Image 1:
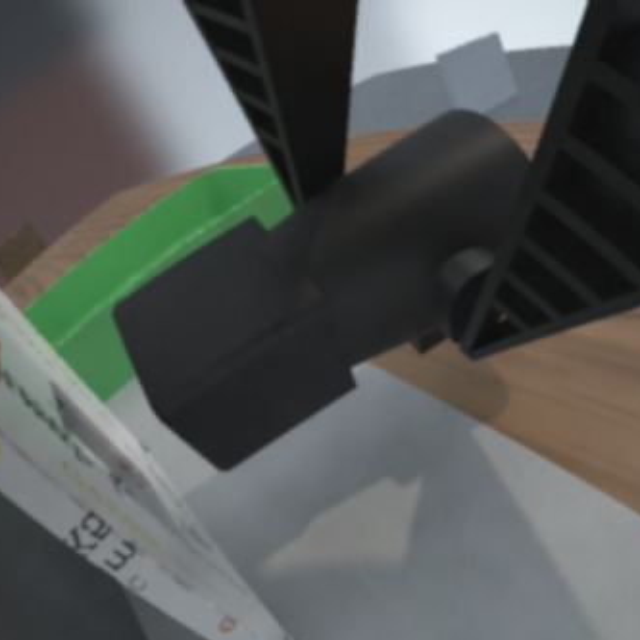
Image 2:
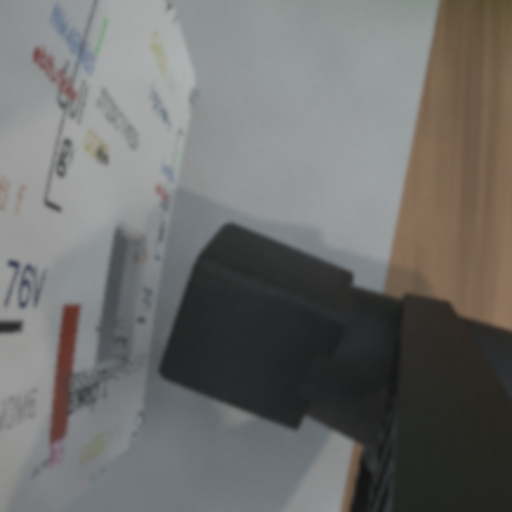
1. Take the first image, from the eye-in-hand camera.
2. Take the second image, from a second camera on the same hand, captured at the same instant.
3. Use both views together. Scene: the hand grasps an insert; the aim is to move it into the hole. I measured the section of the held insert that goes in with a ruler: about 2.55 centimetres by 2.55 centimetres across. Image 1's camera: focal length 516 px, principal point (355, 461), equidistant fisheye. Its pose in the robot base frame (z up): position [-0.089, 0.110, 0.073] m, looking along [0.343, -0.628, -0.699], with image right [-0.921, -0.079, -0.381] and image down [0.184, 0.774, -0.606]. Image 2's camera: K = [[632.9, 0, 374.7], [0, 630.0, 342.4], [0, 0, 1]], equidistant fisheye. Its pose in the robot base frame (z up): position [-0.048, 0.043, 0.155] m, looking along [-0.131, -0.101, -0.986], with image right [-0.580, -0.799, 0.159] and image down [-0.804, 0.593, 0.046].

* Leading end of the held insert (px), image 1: (166, 393)
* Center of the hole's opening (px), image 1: (113, 458)
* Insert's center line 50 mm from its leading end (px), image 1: (418, 237)
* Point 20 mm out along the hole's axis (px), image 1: (205, 373)
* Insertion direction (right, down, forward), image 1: [-0.70, 0.68, -0.20]
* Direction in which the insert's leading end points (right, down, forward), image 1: [-0.83, 0.55, -0.06]
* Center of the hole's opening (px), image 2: (122, 300)
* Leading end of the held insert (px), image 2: (191, 294)
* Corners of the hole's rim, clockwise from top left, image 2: (117, 224), (146, 241), (128, 362), (95, 374)
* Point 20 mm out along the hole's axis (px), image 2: (224, 315)
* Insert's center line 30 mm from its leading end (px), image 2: (338, 353)
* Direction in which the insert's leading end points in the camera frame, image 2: [-0.91, -0.37, -0.19]
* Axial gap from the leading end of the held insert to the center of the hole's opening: 13 mm
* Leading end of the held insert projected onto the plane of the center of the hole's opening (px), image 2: (124, 284)
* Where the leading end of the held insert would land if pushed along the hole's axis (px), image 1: (107, 449)
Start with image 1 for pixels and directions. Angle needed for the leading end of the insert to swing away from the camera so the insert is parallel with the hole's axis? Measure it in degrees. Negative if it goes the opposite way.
-11.6
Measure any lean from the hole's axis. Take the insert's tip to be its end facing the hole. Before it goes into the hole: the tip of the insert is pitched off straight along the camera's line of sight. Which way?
Away from the lens
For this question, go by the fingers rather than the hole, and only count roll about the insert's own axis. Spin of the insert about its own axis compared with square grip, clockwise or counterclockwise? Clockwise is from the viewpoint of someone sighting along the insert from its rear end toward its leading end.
Clockwise
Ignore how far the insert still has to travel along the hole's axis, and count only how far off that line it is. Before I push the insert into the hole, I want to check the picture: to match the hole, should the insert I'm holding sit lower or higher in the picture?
lower
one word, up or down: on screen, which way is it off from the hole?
up
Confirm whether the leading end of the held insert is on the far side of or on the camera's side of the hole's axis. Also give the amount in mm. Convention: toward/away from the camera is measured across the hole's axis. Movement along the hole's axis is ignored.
Far side, 3 mm
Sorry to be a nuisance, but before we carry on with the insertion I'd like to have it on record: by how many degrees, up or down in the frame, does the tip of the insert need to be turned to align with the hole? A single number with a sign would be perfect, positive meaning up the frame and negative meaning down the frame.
-7.2°
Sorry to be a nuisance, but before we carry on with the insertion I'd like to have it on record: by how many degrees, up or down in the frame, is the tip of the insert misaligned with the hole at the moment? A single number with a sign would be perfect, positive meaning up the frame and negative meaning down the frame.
+7.2°
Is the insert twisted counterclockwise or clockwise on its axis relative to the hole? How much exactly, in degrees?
Counterclockwise, 23.8°
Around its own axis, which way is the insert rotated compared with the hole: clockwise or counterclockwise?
Counterclockwise
